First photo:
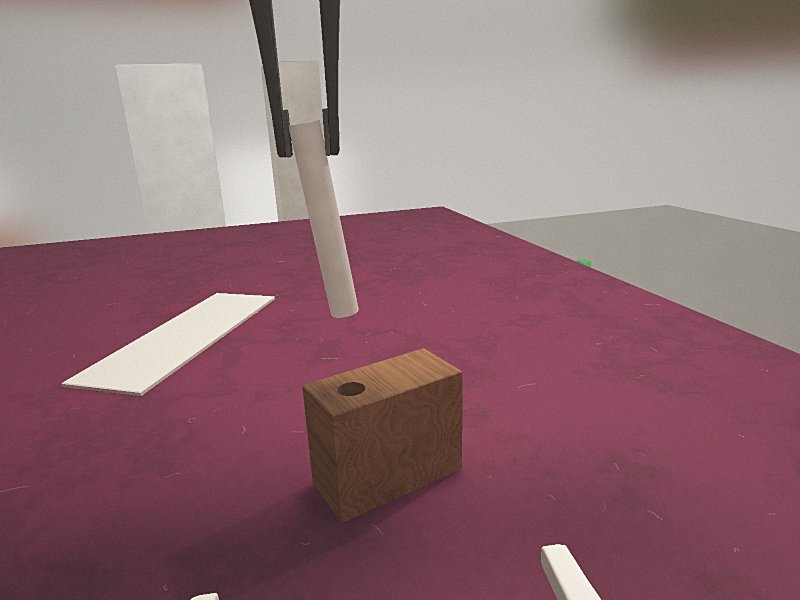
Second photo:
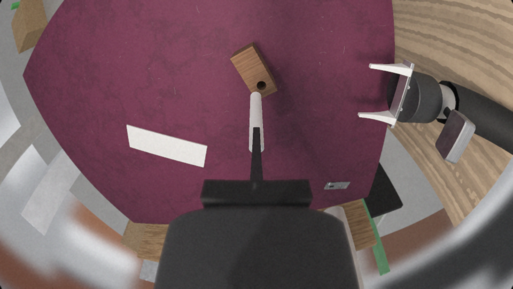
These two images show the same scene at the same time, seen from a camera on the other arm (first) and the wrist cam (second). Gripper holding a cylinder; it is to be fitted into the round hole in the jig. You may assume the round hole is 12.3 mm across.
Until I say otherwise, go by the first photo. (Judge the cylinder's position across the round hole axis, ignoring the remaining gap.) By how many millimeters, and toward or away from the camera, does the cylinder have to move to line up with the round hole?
7.2 mm toward the camera.
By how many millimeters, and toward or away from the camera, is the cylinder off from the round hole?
7.2 mm away from the camera.
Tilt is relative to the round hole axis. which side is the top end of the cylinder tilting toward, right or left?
left
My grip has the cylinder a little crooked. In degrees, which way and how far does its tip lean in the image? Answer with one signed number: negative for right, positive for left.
-7°
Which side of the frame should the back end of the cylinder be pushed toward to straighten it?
Right
